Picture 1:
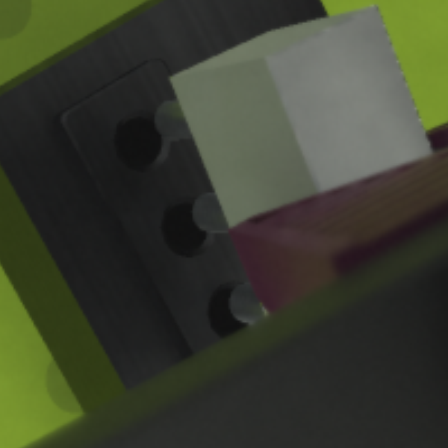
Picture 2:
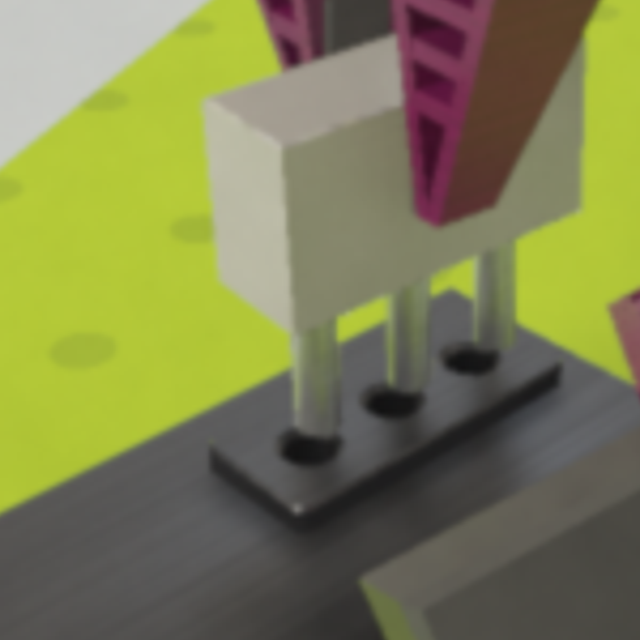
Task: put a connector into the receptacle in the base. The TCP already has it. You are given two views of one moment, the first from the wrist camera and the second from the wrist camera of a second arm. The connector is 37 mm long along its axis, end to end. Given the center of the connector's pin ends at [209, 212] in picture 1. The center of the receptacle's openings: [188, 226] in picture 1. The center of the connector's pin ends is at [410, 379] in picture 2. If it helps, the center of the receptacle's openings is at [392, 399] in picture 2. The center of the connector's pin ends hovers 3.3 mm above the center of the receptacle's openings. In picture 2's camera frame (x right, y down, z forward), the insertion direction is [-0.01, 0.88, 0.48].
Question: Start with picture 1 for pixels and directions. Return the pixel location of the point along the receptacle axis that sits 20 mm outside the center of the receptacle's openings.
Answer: [270, 222]
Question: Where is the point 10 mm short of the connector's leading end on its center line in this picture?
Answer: [251, 212]
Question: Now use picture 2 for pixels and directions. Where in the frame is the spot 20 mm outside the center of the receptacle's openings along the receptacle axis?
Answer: [393, 240]
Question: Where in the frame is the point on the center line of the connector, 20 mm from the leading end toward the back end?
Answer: [405, 218]
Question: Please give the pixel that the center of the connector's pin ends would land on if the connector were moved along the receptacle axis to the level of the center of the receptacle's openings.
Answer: [410, 404]
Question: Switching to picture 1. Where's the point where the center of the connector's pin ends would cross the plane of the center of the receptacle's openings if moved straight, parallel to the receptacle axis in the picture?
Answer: [197, 213]
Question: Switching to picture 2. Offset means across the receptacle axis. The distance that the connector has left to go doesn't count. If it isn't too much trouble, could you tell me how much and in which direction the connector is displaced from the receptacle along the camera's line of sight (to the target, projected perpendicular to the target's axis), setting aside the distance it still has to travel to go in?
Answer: 0.8 mm toward the camera
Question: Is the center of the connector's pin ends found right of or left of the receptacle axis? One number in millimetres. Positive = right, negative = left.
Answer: 1.9
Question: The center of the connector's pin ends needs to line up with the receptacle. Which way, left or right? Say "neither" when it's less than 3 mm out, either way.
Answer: neither
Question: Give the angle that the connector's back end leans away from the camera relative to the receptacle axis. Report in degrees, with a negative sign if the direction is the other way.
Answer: -1
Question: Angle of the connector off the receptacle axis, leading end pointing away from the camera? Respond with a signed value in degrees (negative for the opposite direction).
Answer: 1
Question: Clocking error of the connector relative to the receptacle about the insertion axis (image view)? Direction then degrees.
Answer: CW 6 deg
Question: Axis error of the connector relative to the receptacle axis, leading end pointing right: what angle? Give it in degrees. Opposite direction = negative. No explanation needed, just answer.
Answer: 2
